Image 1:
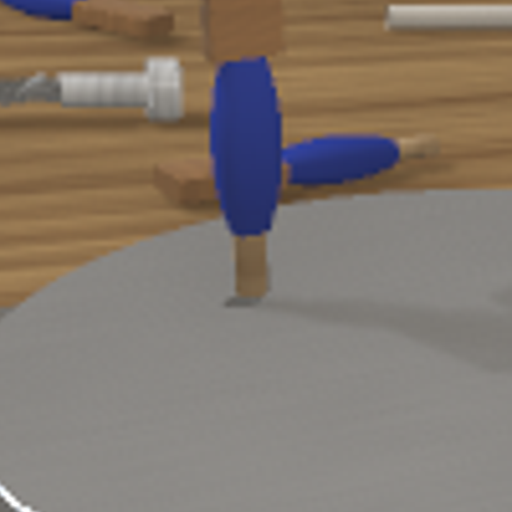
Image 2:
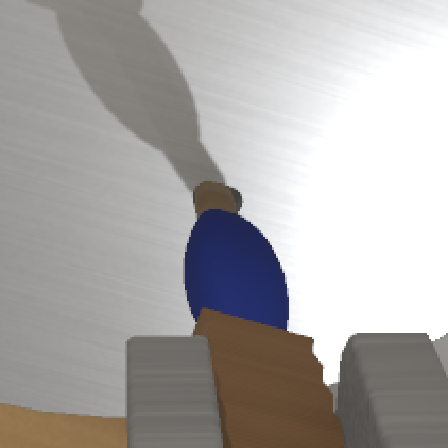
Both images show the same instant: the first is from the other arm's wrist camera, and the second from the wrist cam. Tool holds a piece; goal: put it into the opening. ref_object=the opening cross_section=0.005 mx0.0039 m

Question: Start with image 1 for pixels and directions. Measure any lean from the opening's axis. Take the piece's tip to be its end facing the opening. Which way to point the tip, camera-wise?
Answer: Toward the camera.
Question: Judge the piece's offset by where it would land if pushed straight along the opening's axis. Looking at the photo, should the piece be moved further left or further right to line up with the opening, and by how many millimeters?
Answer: Further left, 1.5 mm
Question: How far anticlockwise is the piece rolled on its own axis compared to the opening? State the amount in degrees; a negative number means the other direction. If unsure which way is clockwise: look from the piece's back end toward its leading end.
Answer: 0.2
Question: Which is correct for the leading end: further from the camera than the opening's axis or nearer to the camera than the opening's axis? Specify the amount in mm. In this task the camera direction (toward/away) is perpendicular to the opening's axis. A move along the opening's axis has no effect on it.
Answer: Nearer, 0.4 mm
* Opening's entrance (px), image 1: (241, 302)
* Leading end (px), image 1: (251, 292)
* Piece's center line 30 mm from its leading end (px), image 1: (244, 74)
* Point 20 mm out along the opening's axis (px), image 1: (233, 157)
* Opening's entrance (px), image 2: (220, 200)
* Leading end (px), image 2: (212, 196)
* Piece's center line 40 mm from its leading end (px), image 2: (261, 389)
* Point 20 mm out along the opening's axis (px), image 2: (237, 291)
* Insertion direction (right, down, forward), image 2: [-0.02, -0.47, 0.88]
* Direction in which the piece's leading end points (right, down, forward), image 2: [-0.03, -0.42, 0.90]
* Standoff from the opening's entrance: 1.5 mm
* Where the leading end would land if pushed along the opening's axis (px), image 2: (211, 190)
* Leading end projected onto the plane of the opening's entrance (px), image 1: (252, 302)
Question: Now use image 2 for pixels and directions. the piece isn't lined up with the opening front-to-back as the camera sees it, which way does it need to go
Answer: back, away from the camera
